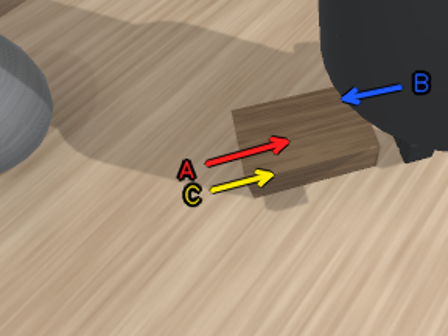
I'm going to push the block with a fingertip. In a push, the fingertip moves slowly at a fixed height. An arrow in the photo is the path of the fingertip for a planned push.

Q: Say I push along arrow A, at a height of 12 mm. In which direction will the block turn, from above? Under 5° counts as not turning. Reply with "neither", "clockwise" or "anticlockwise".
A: neither
